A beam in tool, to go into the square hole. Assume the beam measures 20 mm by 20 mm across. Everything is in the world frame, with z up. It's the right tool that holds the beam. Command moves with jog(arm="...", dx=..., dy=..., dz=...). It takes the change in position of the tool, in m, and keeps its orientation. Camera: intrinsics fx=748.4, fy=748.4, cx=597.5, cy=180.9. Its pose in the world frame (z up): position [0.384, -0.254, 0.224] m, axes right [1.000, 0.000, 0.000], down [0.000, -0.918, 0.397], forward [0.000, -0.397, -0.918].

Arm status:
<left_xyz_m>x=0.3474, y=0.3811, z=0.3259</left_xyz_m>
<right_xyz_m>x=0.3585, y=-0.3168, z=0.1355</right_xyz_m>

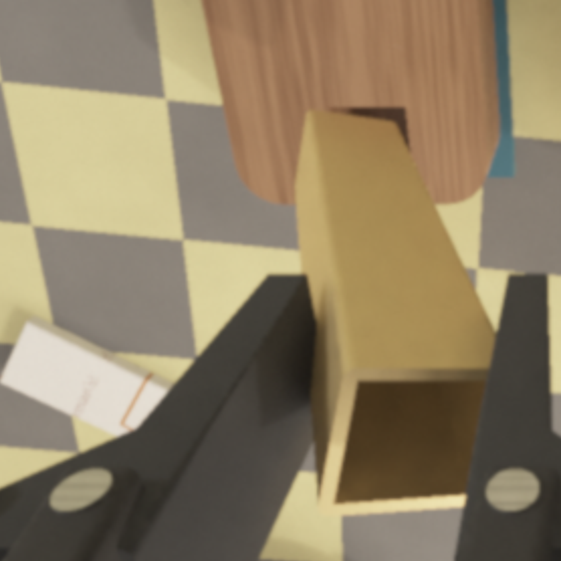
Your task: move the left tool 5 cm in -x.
jog(arm="left", dx=-0.0500, dy=0.0000, dz=0.0000)
